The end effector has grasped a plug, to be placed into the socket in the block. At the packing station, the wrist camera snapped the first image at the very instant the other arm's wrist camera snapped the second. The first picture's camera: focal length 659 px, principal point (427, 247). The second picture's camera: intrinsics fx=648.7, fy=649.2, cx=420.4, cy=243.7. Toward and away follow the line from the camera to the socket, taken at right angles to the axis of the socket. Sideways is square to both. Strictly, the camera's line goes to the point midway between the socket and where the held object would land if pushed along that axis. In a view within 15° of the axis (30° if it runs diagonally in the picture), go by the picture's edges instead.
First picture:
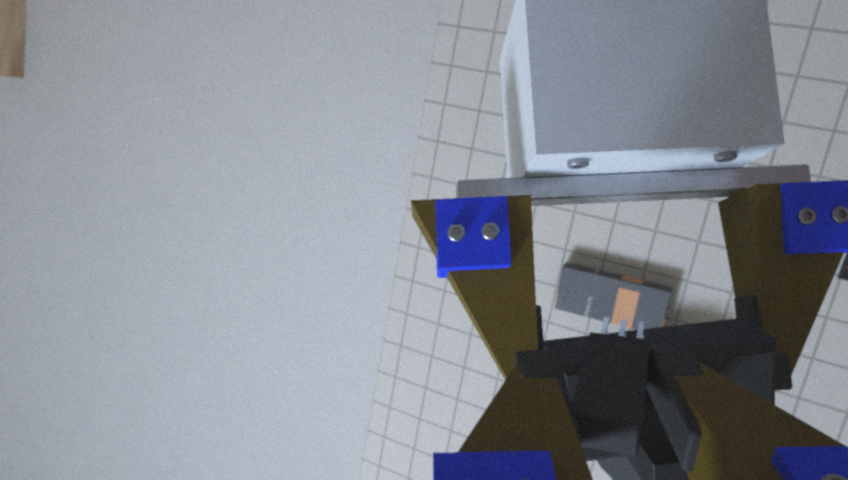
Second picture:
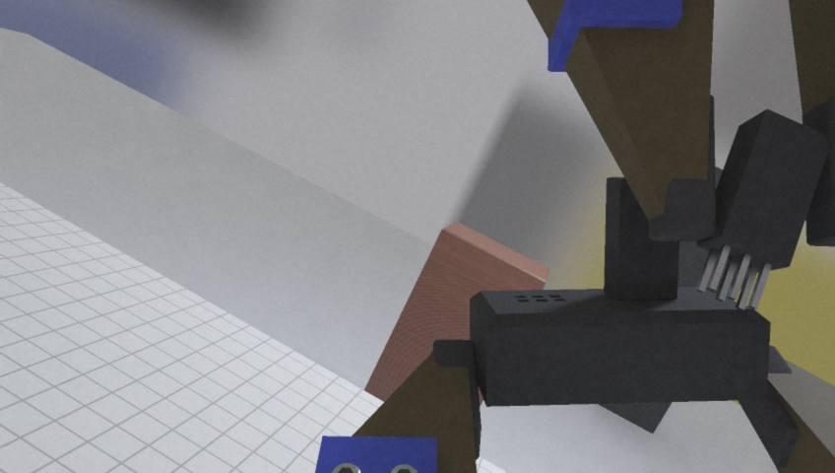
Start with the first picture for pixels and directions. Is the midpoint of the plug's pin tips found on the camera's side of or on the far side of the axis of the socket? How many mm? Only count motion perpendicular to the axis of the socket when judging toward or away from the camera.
Camera's side, 34 mm
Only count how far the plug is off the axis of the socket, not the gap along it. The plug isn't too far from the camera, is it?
No, it isn't.
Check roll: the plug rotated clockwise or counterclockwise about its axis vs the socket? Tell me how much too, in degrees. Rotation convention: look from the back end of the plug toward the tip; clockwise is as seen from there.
Clockwise, 2°
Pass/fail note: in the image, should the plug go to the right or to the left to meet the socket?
To the right
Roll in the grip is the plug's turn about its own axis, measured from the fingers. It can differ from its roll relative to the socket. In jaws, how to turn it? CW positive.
+7°
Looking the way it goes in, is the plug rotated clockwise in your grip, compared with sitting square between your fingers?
No
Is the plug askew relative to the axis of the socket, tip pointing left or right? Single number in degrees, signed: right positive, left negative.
29
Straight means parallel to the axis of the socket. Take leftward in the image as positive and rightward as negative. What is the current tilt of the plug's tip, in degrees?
-29°
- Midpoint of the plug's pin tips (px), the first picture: (623, 328)
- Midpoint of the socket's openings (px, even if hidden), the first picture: (725, 408)
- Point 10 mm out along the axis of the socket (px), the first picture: (748, 431)
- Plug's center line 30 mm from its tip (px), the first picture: (603, 433)
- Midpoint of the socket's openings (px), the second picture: (539, 298)
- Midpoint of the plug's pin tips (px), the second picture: (725, 299)
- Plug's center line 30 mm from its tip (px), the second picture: (783, 133)
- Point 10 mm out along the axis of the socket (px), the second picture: (540, 247)
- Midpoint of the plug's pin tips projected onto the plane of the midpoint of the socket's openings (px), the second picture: (724, 326)
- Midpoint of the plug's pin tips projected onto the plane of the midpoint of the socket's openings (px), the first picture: (616, 320)
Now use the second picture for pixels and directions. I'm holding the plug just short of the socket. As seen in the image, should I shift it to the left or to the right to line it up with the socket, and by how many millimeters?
To the left, 31 mm
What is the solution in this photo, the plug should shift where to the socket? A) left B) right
A
